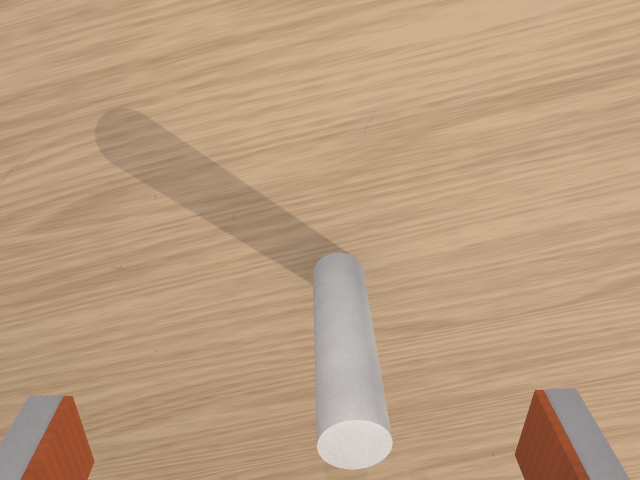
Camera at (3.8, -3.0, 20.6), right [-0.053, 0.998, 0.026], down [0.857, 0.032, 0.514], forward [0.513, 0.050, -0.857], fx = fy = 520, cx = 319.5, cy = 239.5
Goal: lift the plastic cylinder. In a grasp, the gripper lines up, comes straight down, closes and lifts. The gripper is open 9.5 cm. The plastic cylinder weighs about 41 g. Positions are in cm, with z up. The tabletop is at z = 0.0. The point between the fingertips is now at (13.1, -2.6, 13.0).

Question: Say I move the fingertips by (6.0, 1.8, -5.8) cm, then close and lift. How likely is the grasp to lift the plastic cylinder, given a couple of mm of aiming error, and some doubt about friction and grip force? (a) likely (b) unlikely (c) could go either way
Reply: a
